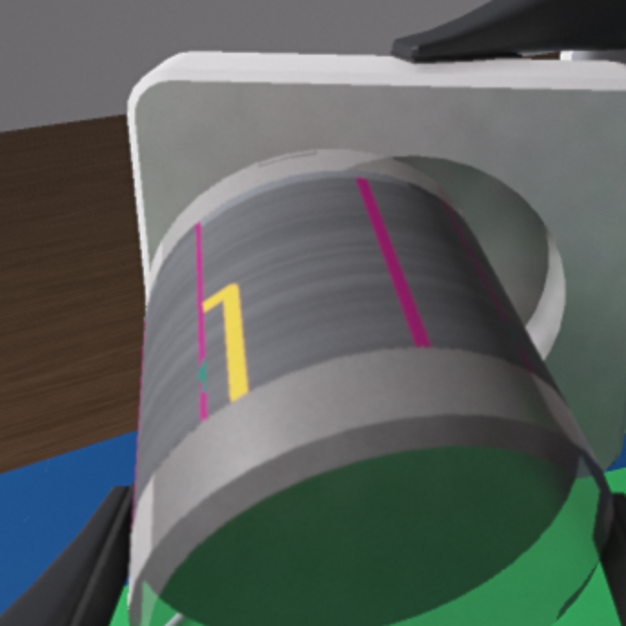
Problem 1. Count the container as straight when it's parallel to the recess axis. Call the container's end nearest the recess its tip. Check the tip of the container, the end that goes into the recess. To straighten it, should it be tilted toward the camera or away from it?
Away from it
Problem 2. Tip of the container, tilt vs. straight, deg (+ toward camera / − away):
11°
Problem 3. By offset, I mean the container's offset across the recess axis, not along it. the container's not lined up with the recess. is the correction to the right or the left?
to the right
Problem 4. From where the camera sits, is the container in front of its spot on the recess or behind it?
in front
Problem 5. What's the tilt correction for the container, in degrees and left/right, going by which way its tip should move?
13° right
